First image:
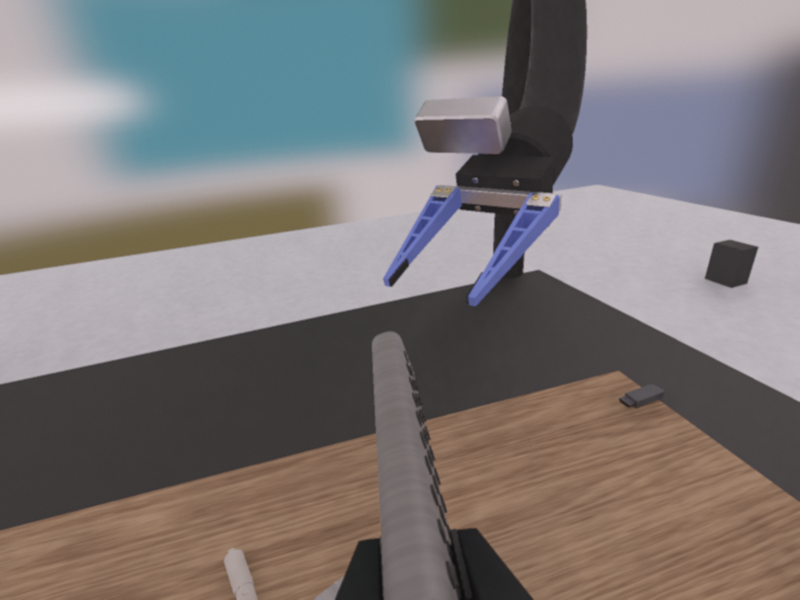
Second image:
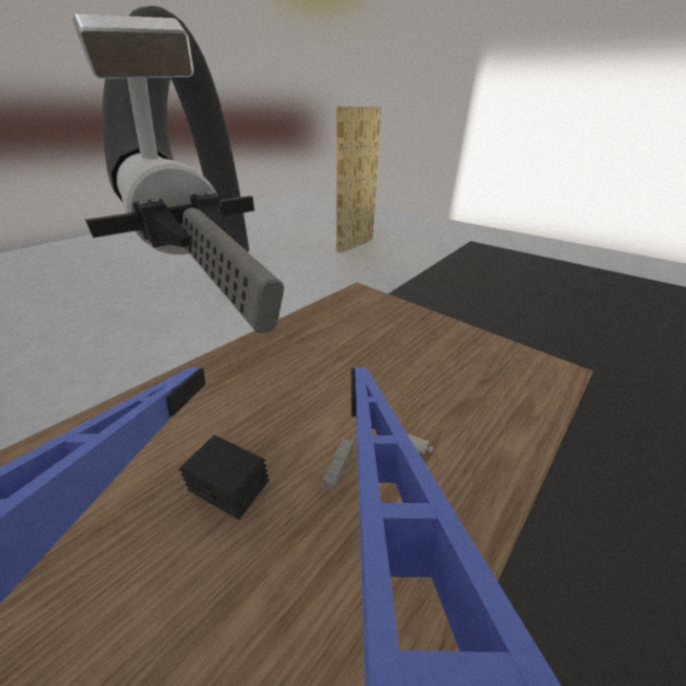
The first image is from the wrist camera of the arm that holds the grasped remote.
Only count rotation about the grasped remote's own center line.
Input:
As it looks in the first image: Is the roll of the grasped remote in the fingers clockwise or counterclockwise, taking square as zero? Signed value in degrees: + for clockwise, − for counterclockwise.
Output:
-16
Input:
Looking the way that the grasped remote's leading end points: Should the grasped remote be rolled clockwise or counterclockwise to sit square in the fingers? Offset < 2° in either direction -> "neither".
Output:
clockwise
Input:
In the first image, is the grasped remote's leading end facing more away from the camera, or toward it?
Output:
away
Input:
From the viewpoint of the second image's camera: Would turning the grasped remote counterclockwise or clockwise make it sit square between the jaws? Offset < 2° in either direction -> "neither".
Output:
counterclockwise
